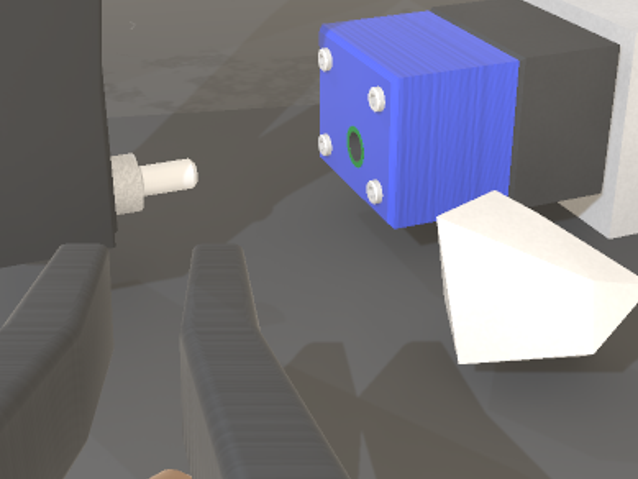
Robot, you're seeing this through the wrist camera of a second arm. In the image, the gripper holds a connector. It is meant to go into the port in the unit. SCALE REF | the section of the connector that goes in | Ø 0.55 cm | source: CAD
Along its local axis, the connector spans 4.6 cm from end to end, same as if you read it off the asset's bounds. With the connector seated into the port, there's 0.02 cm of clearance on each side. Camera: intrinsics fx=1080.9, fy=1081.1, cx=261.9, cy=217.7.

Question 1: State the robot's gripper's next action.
It's lined up and straight, so slide it straight in.

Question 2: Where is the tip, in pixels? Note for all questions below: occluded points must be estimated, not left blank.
(194,172)

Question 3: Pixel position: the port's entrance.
(355,146)

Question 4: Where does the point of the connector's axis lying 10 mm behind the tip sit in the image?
(141,181)

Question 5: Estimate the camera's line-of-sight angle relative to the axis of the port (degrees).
68

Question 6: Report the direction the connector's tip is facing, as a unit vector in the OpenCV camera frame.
[0.94, -0.17, 0.28]

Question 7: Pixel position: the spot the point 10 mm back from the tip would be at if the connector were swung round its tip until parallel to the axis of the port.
(141,181)

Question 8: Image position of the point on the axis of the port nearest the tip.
(194,173)

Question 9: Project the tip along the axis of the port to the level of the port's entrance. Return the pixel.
(355,146)

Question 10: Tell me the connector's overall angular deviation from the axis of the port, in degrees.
0
